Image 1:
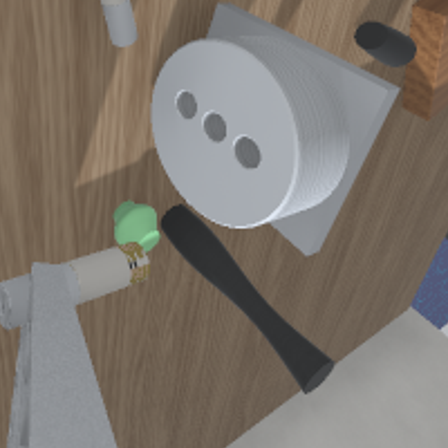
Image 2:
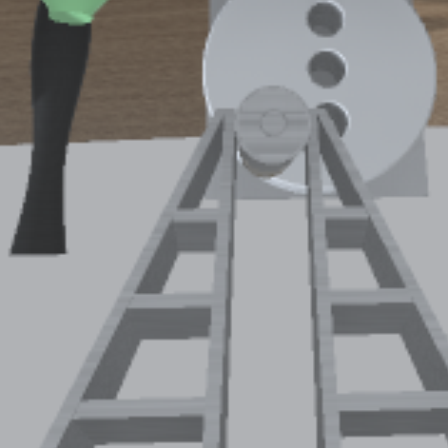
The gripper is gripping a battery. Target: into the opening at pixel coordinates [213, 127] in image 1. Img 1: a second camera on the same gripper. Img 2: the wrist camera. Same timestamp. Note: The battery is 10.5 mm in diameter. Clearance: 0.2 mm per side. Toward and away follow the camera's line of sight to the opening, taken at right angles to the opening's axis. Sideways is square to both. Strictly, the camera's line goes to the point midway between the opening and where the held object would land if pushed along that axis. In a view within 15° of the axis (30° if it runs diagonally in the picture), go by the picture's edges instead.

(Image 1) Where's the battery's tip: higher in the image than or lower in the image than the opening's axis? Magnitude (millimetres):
lower, 33.8 mm
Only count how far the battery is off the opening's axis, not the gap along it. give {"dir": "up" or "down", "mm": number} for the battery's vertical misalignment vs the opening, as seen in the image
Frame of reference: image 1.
{"dir": "down", "mm": 33.8}
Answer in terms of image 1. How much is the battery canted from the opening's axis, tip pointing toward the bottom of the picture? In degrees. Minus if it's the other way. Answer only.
0
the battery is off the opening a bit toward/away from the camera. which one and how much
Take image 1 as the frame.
toward, 5.6 mm
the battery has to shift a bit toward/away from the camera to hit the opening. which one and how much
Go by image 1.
away, 5.6 mm
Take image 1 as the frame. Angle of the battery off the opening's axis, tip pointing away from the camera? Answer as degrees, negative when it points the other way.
+2
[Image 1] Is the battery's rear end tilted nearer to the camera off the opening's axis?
yes
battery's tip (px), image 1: (138, 260)
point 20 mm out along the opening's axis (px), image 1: (174, 134)
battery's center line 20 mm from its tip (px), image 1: (82, 279)
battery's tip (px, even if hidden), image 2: (265, 151)
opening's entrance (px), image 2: (327, 68)
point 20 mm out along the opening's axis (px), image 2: (333, 51)
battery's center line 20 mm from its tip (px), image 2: (268, 141)
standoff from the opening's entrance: 53.2 mm
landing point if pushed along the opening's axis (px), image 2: (267, 170)
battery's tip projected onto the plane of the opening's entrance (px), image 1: (260, 219)
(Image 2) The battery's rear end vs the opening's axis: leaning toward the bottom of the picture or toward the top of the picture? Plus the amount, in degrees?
down, 1 deg
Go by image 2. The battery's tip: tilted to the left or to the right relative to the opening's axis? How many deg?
left, 2 deg
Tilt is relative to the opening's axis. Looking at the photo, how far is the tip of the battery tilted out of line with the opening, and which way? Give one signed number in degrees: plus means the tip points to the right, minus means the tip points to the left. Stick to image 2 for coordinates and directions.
-2°
